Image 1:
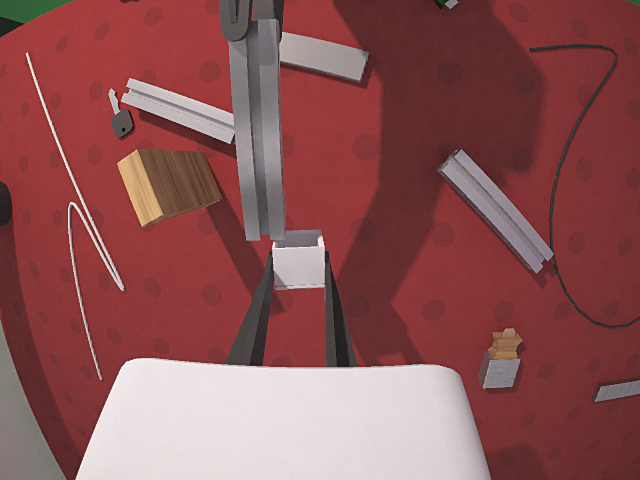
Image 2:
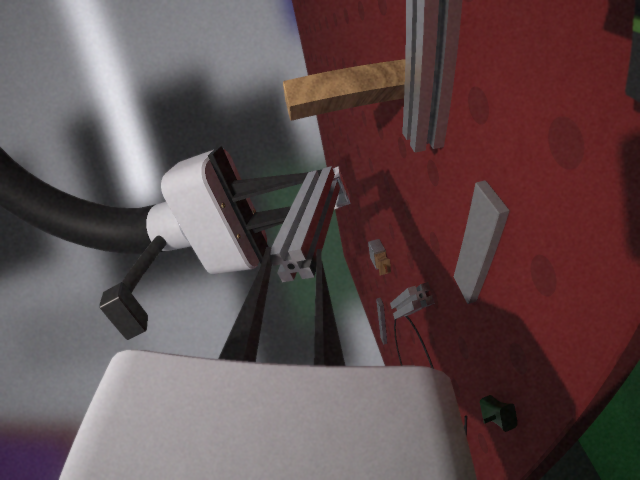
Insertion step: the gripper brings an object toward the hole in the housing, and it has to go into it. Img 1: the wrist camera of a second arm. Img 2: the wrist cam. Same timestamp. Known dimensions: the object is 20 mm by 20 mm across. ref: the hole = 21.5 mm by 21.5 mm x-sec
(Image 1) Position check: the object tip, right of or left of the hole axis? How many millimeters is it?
left, 16.4 mm
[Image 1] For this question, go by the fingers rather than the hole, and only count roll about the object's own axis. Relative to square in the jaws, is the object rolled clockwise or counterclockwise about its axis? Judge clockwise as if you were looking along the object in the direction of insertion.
counterclockwise
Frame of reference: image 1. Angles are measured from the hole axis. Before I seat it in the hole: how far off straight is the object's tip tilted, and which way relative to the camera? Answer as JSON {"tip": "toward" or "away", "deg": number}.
{"tip": "away", "deg": 11}
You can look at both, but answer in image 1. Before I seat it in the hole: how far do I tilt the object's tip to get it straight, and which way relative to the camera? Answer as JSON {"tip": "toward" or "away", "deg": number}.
{"tip": "toward", "deg": 11}
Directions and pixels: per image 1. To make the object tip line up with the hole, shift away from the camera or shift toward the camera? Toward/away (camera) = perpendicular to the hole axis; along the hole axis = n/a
toward
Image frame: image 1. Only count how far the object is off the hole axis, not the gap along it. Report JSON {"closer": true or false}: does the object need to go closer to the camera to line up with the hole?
{"closer": true}
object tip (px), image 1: [267, 230]
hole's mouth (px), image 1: [298, 238]
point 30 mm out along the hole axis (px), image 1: [296, 184]
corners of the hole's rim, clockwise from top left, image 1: [278, 232], [316, 231], [319, 245], [277, 247]
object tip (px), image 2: [324, 180]
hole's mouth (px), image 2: [330, 195]
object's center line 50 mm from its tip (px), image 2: [311, 213]
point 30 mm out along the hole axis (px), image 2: [330, 212]
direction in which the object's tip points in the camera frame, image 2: [0.18, -0.58, 0.79]
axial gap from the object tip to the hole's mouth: 5.1 mm
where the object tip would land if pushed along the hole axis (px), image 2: [324, 177]
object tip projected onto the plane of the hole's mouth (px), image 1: [267, 239]
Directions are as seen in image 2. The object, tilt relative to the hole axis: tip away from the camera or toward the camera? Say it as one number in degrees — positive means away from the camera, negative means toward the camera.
-4
